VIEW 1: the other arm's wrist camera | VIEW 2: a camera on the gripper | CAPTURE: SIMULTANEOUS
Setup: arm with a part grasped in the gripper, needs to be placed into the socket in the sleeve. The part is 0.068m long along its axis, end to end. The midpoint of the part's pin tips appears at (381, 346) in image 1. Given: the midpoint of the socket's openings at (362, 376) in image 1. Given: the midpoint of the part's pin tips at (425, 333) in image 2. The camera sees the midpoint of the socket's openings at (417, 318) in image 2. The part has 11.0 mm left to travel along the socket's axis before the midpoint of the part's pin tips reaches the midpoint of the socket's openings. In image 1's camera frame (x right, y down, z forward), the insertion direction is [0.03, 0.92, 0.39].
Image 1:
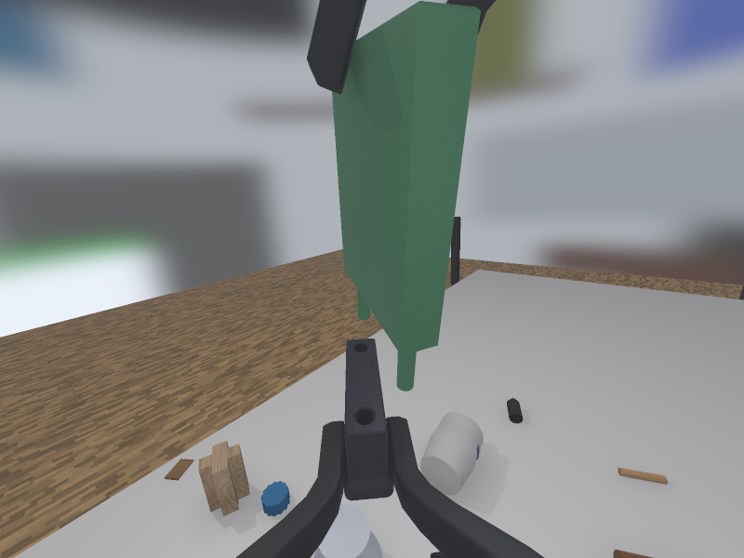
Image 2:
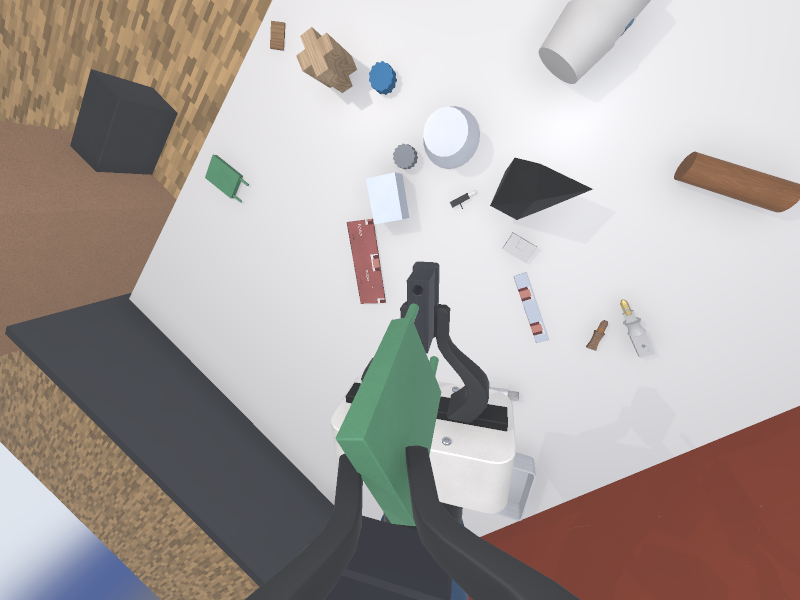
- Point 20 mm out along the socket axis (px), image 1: (359, 317)
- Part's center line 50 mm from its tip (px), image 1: (382, 155)
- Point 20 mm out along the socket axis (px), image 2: (407, 340)
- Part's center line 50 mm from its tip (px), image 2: (395, 429)
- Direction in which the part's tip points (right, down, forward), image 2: [0.25, -0.52, 0.82]
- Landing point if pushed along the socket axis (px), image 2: (429, 322)
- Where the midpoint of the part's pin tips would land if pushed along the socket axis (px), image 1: (382, 377)

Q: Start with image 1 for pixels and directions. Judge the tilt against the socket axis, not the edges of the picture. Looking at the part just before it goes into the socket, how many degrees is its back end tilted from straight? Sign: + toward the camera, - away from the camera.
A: +7°

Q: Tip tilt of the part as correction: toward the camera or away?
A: As correction, the tip should be tilted 7° toward the camera.

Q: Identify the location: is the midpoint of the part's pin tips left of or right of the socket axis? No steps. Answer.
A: Right

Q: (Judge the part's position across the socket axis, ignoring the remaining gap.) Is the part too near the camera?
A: Yes

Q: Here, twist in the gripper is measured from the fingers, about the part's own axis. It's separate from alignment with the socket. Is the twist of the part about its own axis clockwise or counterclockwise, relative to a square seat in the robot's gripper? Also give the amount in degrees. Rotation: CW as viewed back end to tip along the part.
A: Counterclockwise, 20°

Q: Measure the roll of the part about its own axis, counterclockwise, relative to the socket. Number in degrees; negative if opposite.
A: 17

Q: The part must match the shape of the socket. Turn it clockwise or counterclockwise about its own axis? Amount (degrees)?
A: Clockwise, 17°

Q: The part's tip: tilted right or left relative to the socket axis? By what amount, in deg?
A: Left, 1°

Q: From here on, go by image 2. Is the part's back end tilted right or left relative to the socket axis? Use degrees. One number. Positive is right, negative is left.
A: 3

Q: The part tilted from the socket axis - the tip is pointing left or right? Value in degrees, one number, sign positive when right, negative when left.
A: -3
